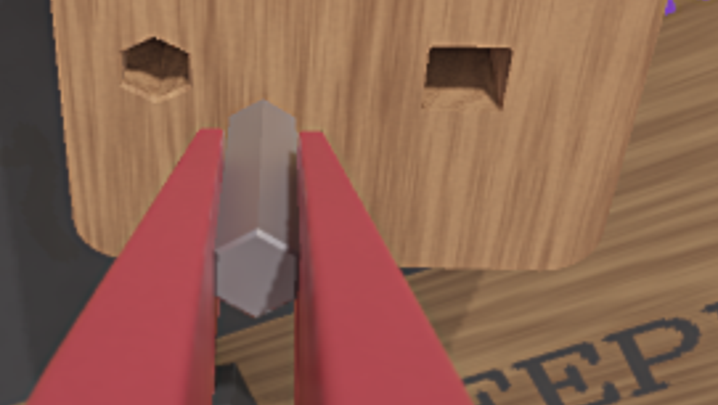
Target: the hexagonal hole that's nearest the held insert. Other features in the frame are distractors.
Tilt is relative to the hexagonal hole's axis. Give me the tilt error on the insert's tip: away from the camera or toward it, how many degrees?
Away from the camera, 21°
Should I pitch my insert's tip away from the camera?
No.
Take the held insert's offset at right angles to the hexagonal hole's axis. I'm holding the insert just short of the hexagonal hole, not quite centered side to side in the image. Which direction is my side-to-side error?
Rightward.
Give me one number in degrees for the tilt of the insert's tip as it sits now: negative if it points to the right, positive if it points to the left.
-2°
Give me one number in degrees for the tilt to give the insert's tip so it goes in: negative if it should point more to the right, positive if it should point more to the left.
+2°
